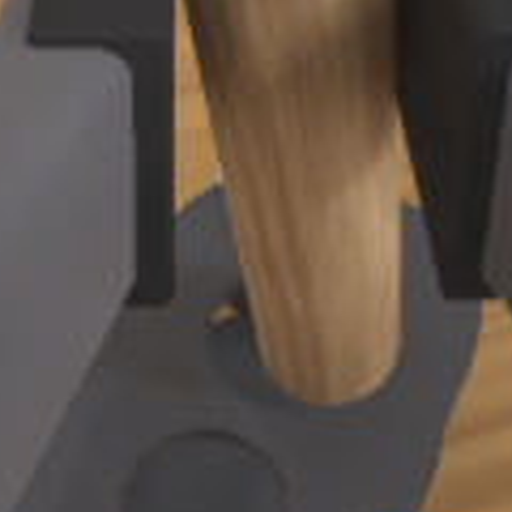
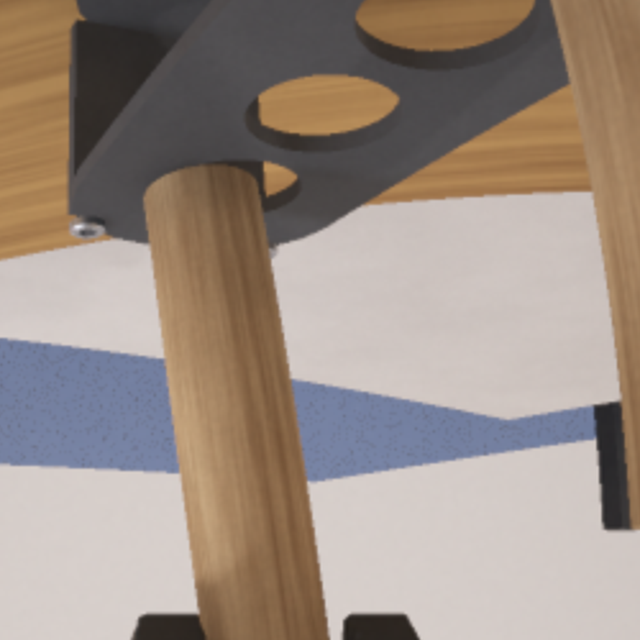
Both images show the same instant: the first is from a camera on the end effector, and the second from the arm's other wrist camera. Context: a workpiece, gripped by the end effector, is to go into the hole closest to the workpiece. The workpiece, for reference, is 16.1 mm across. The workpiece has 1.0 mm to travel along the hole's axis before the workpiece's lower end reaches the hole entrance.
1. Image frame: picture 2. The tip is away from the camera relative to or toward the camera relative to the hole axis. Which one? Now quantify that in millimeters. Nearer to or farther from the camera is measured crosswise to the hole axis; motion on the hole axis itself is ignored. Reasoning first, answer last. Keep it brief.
Picture 2: tip at [200, 193], hole at [233, 190]
Picture 1: tip at [329, 341], hole at [288, 337]
Let g be the gap along the axis, d the offset away from picture 2's camera, and s the offset to the right in picture 2
s ≈ -4.6 mm
In picture 2 it looks 0.3 mm out along the axis: 0.9 g + 0.43 d + 0.01 s = 0.3
In picture 1 it looks -0.3 mm out along the axis: 0.43 g + 0.89 d - 0.13 s = -0.3
Solving: g = 1.1 mm, d = -1.6 mm
Answer: 1.6 mm toward
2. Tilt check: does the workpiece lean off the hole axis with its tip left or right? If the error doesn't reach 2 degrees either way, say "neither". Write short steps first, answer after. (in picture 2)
Tip at [200, 193]
50 mm back along its center line: [252, 542]
If it were straight, that would be at [215, 547]
The difference has a component of 36.9 px right
At about 7.74 px/mm, that's 36.9 / 7.74 = 4.8 mm
Its back end leans asin(4.8 / 50) = 6° that way, so its tip points left
Answer: left
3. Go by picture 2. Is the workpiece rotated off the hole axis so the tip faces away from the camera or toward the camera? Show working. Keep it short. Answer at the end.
If it were straight, the workpiece would be seen about 65° from end-on
It's seen about 61° from end-on
Its back end leans 65 - 61 = 4° toward the camera, so its tip points away from the camera
Answer: away
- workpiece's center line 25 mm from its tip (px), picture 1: [319, 253]
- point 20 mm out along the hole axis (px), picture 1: [293, 258]
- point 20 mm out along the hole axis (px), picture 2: [240, 320]
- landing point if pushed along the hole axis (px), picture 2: [200, 187]
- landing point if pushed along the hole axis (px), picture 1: [329, 345]
